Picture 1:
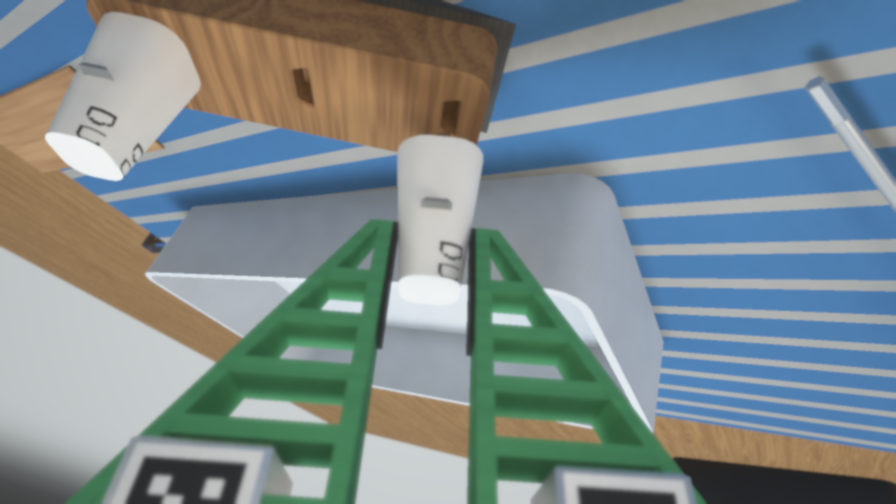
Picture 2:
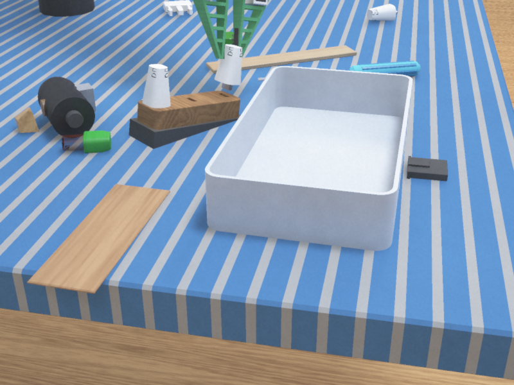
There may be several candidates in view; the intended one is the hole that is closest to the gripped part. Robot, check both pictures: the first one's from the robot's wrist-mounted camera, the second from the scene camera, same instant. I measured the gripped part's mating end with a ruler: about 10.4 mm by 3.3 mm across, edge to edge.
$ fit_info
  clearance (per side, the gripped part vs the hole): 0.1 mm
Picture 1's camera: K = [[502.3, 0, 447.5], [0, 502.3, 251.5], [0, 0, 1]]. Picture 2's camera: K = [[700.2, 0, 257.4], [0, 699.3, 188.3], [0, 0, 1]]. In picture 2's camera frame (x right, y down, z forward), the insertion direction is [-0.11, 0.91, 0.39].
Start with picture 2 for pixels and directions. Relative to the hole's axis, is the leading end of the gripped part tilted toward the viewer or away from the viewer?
toward

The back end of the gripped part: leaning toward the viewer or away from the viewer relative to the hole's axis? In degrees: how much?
away, 4°

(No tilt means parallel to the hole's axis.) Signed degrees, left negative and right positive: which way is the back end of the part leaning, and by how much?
+5°

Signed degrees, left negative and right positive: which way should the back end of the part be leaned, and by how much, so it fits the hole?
-5°

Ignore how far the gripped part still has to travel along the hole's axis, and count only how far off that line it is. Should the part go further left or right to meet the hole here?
left

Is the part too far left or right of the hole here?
right

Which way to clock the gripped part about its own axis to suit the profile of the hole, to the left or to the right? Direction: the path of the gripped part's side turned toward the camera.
left

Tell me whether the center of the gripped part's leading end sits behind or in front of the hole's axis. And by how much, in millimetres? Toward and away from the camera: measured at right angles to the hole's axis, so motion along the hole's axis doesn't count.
in front, 2.4 mm

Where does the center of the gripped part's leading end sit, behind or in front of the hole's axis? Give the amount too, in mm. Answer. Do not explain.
in front, 2.4 mm

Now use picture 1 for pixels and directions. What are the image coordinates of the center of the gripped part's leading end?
x=441, y=146

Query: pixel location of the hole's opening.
x=449, y=118

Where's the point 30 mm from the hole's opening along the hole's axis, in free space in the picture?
x=423, y=234

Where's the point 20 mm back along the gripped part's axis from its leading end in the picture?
x=434, y=225

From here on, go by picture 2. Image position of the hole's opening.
x=223, y=95

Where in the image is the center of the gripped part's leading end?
x=226, y=88

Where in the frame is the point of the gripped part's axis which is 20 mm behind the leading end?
x=230, y=64

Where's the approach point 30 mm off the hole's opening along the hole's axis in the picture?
x=227, y=58

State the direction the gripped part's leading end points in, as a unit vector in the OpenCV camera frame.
[-0.19, 0.93, 0.32]

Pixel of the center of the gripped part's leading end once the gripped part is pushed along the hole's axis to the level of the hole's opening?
x=225, y=96

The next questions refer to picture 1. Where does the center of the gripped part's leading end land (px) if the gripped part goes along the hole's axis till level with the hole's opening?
x=445, y=126
